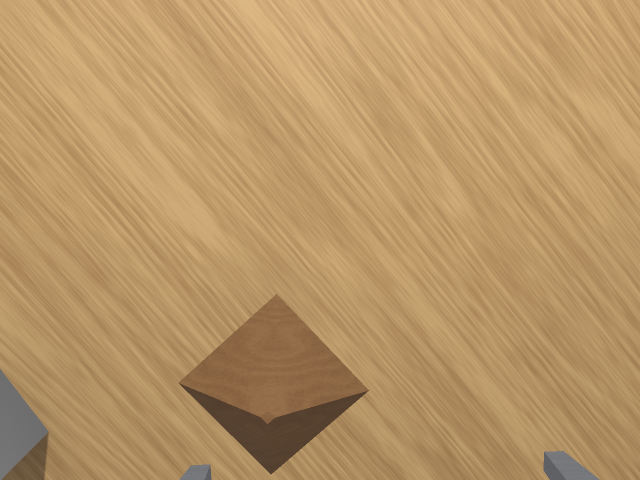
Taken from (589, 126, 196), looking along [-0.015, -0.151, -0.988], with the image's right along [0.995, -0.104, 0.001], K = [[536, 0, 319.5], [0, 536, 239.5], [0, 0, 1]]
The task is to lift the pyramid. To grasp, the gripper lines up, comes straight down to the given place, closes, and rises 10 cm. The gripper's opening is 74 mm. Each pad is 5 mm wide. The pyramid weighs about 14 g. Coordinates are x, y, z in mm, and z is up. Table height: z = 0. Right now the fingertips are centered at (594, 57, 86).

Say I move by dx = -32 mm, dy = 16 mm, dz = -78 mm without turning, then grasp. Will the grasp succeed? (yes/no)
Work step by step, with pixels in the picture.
Open fingertips: (160, 315) and (364, 307)
Their height above the table: 8 mm
Way in: clear.
Between the pads: nothing. They close 3 mm short of it.
Answer: no
